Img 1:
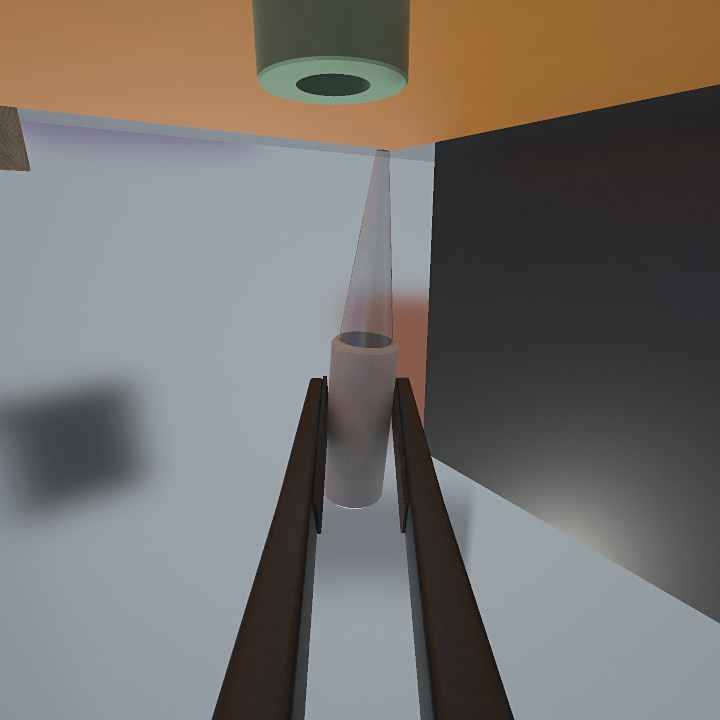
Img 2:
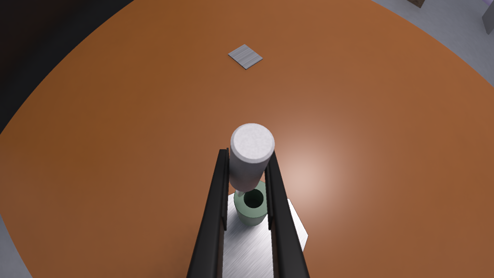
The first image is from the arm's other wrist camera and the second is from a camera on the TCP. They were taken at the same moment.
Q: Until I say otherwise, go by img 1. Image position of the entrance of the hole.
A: (333, 85)
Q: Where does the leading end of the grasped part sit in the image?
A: (382, 150)
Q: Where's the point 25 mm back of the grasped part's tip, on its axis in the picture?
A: (370, 284)
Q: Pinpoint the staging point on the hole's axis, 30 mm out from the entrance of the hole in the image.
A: (337, 258)
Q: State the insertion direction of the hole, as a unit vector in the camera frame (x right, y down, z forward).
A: [-0.01, -0.95, -0.31]
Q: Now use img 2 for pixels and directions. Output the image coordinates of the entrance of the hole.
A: (253, 198)
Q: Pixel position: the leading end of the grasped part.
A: (239, 195)
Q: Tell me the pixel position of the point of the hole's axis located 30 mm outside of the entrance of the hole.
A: (254, 188)
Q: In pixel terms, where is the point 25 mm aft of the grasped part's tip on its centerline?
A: (242, 184)
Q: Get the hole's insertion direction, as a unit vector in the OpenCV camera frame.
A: [0.00, 0.42, 0.91]
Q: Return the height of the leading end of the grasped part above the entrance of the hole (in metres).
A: 0.0105 m
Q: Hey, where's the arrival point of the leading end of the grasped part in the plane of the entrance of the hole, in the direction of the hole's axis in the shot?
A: (240, 198)
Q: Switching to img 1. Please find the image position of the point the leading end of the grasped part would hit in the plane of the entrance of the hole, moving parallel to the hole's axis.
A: (383, 85)
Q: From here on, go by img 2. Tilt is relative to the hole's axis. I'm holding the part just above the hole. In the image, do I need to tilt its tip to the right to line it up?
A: Yes
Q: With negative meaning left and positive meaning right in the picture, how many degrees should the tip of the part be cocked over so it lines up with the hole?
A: 5°
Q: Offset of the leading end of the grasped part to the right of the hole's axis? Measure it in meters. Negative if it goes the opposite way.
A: -0.0089
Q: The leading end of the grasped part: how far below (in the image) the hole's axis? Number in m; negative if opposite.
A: 0.0000
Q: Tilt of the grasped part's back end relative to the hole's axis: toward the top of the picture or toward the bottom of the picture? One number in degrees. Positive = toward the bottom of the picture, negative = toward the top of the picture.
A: -2
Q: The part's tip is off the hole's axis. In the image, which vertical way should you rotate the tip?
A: Up
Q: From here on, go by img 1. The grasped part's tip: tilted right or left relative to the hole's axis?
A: right
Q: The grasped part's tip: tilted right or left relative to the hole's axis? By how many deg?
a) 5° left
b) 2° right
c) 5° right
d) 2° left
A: c
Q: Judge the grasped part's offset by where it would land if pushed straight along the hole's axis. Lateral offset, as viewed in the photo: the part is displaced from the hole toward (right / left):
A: Right
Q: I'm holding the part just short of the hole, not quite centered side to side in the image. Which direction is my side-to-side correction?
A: Leftward.
